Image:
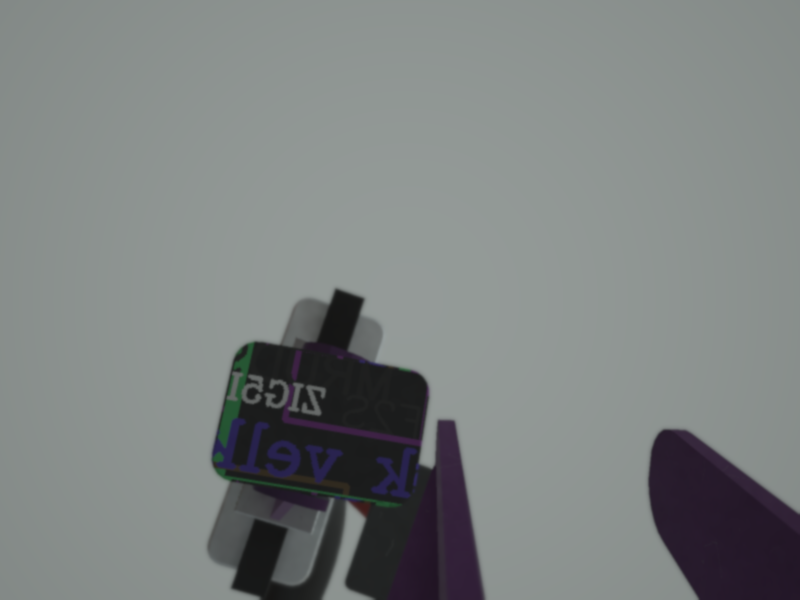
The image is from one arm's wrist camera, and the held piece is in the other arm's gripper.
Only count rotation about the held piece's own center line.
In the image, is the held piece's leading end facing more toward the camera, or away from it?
toward
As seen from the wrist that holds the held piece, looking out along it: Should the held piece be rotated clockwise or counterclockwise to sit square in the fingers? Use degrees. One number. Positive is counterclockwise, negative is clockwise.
7.7
